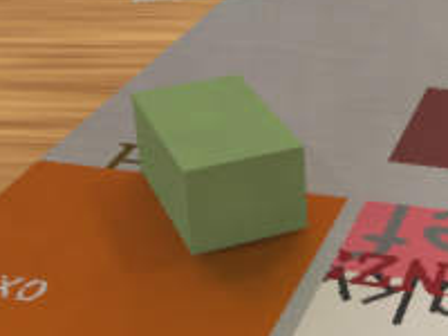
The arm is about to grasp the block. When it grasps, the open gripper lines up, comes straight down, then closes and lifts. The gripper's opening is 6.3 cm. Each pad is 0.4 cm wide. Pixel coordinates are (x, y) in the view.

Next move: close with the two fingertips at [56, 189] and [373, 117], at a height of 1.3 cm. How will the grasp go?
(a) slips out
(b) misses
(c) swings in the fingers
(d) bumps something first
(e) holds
e
